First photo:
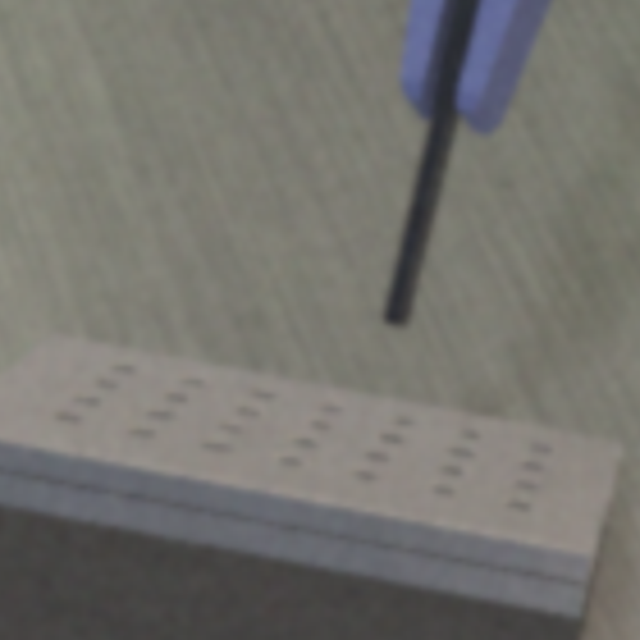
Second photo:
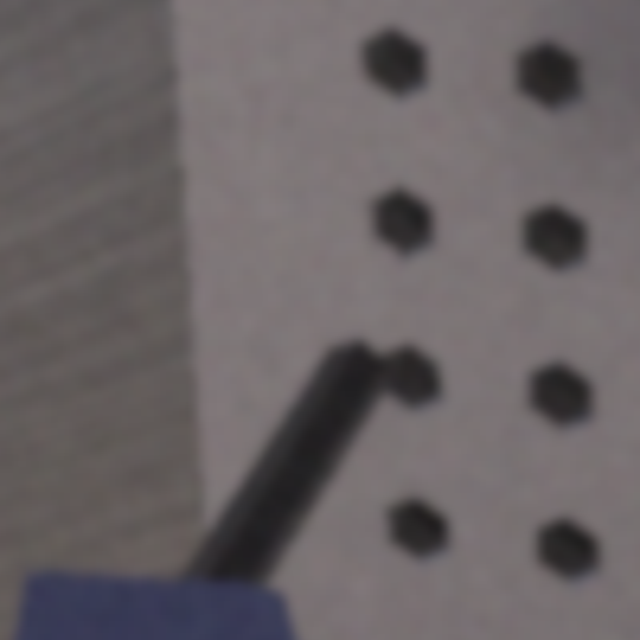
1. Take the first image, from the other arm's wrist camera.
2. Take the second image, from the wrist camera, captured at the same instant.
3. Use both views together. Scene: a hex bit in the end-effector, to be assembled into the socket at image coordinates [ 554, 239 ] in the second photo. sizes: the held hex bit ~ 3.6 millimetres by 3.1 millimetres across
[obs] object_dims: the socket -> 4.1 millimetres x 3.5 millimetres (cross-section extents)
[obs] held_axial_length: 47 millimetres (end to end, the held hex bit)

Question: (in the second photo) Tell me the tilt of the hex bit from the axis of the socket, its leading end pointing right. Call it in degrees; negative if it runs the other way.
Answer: 0

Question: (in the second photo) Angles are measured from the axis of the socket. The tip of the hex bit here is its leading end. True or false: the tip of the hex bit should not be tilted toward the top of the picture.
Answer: True

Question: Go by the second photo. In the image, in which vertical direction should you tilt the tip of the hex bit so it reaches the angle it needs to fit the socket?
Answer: Down

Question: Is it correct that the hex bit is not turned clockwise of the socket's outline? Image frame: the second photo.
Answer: No

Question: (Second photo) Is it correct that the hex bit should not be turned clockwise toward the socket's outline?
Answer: Yes

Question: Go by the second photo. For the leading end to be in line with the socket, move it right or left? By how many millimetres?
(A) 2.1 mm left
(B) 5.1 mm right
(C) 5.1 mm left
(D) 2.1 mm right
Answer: B

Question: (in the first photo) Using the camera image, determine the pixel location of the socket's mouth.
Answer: (379,455)

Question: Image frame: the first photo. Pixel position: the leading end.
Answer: (393,323)

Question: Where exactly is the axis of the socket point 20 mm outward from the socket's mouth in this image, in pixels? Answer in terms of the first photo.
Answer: (402,299)

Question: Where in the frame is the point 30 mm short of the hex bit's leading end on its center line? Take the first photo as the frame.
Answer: (454,74)

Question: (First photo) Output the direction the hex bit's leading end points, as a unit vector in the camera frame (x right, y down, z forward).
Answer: [-0.25, 0.86, 0.44]

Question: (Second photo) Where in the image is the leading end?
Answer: (359,366)

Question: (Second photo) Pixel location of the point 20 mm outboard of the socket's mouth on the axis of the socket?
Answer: (443,393)

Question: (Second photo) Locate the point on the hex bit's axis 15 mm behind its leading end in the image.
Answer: (258,525)

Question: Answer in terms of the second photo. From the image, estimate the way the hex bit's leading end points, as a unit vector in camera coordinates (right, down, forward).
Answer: [0.38, -0.33, 0.87]

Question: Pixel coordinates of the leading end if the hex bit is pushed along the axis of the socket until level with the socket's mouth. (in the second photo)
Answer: (465,231)

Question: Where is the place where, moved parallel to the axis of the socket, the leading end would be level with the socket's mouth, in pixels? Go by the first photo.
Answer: (373,466)
